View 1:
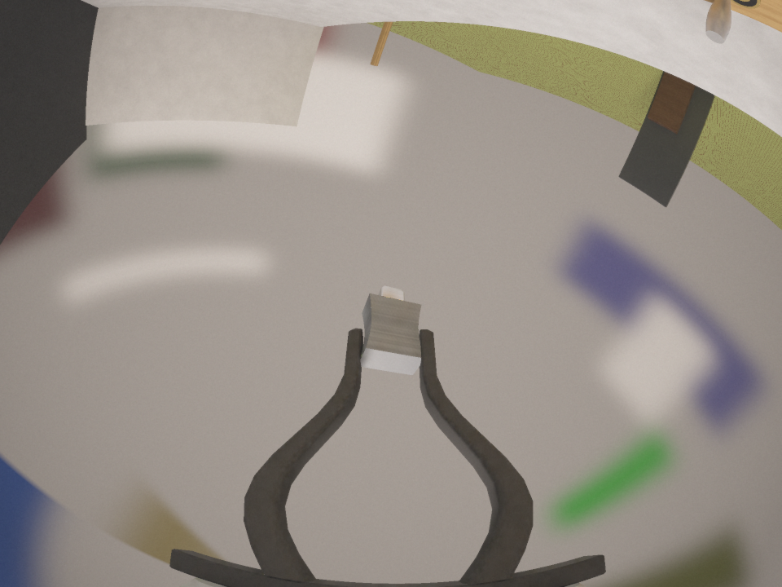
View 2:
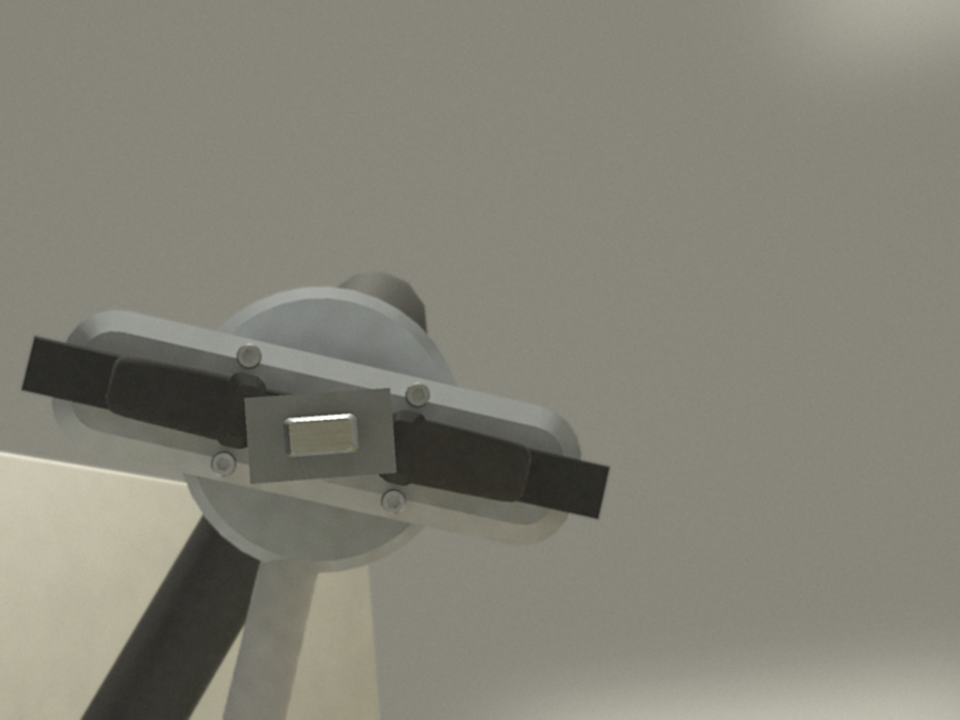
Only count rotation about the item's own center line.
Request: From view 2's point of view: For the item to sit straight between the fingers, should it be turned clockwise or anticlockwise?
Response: clockwise
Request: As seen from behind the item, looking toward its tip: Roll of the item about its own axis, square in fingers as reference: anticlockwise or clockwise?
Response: clockwise
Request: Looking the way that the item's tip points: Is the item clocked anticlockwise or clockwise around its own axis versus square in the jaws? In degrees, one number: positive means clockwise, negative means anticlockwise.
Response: 17
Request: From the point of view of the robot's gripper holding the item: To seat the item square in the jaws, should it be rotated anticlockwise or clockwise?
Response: anticlockwise
